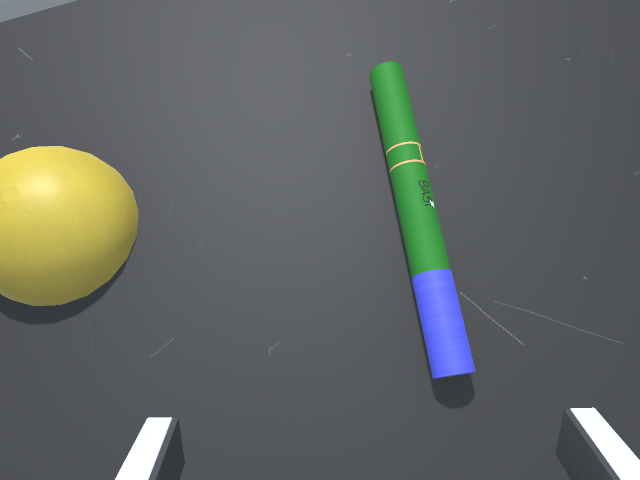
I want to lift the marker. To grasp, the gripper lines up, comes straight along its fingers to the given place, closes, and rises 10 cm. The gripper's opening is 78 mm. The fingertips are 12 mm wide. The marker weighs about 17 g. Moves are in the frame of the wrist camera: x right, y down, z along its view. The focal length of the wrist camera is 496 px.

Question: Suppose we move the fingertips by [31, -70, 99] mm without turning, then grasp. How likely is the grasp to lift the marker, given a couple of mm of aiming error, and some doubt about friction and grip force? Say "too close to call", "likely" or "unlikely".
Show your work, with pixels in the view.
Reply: Open fingertips: [325, 169] and [516, 165]
Their height above the table: 23 mm
Way in: clear.
Between the pads: nothing. They close 5 mm short of it.
Answer: unlikely

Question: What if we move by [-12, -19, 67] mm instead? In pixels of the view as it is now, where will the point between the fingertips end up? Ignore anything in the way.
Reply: [316, 304]

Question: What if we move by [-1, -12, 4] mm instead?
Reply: [364, 375]
